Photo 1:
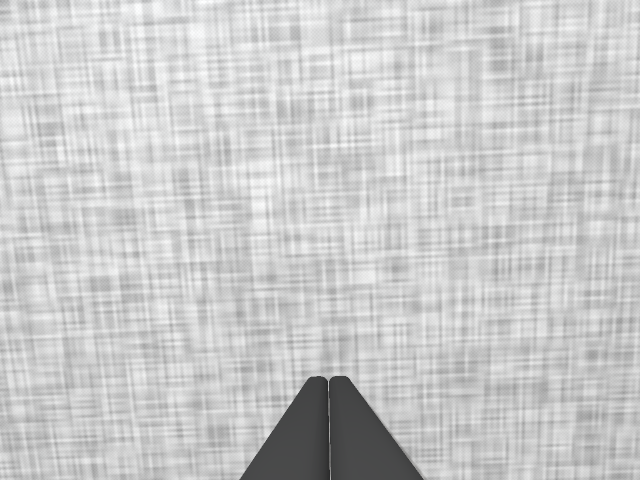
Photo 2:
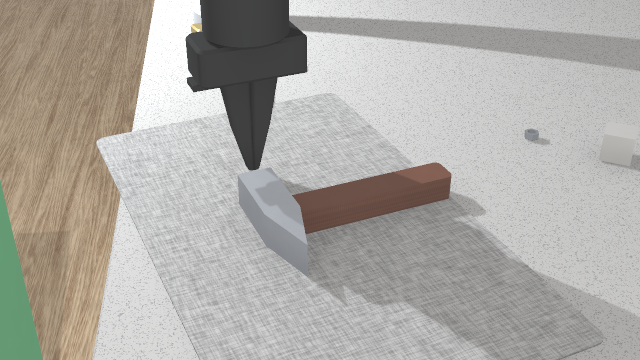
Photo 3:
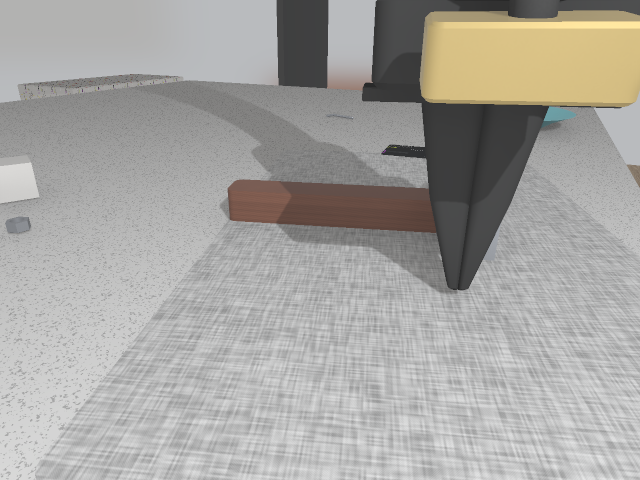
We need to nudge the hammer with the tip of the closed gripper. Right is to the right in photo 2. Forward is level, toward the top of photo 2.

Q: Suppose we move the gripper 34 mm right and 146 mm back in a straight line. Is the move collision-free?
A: No.
